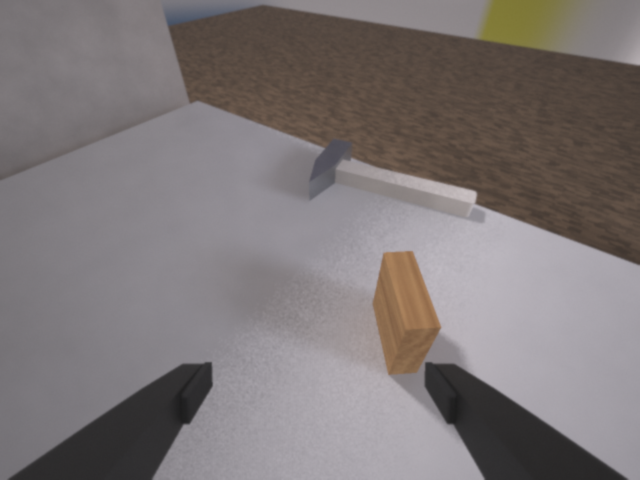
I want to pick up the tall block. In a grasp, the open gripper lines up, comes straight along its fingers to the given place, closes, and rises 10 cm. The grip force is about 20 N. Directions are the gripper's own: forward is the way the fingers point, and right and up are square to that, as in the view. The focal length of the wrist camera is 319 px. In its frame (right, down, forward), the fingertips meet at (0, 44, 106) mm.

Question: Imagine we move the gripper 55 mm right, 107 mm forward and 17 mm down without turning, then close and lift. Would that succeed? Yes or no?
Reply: Yes

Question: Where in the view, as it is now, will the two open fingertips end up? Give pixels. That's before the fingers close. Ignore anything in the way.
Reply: (349, 315) and (453, 315)

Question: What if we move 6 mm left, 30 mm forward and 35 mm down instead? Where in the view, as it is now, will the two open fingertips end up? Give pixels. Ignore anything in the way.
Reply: (224, 414) and (384, 414)

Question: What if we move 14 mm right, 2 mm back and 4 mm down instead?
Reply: (253, 388) and (468, 388)

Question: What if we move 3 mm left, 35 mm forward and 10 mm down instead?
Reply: (232, 355) and (390, 355)

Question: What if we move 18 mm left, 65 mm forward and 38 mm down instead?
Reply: (222, 380) and (350, 380)
